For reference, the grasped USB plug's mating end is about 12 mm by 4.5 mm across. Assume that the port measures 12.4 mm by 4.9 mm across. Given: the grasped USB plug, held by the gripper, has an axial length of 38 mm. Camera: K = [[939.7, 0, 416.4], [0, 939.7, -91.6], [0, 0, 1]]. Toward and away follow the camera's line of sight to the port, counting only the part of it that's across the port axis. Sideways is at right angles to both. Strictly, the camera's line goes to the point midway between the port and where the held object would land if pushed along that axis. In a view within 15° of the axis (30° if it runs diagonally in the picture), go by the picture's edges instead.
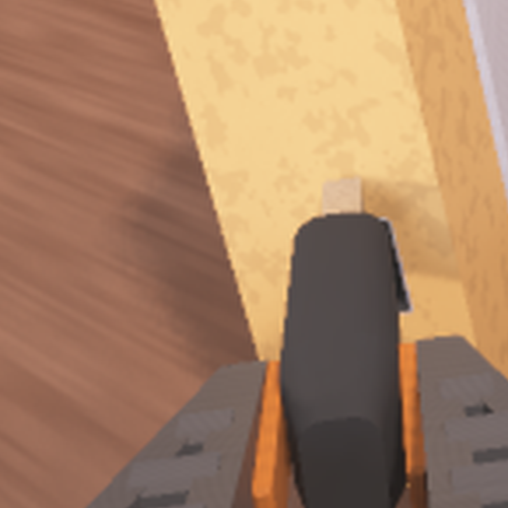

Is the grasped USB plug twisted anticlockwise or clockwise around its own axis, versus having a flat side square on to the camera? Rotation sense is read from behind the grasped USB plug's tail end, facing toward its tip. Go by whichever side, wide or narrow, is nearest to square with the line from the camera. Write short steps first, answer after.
Across its tip, its midline runs from (329, 226) to (366, 221)
Square to the camera, that would run from (328, 224) to (366, 223)
So it's rolled about 7° anticlockwise
So: Anticlockwise
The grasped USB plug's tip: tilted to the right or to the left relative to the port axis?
Left
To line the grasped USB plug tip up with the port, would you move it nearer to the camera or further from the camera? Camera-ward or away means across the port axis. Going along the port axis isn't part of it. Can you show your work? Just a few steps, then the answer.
Tip at (347, 223), port at (381, 266)
Gap along the axis ≈ 1.0 mm
Pushed straight in, it lands at (350, 219)
Its miss has a component of 23.1 px nearer to the camera
Scale that way ≈ 6.64 px/mm
Offset = 23.1 / 6.64 = 3.5 mm
So: Further
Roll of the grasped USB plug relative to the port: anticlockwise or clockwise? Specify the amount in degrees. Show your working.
Across its tip, its midline runs from (329, 226) to (366, 221)
Matched to the port, that would run from (329, 228) to (366, 219)
So it's rolled about 7° clockwise
So: 7° clockwise
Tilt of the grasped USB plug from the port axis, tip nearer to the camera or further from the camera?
Further
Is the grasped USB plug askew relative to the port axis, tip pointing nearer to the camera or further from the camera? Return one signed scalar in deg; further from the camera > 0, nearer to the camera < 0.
13
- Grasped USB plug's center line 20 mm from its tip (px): (346, 332)
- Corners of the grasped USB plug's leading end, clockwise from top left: (322, 180), (360, 175), (372, 265), (335, 270)
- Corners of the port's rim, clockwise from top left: (351, 221), (388, 220), (411, 311), (374, 311)
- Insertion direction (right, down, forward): [0.30, -0.26, 0.92]
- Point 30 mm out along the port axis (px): (272, 464)
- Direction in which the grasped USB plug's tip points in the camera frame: [-0.07, -0.21, 0.98]
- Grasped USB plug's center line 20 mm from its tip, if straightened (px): (274, 336)
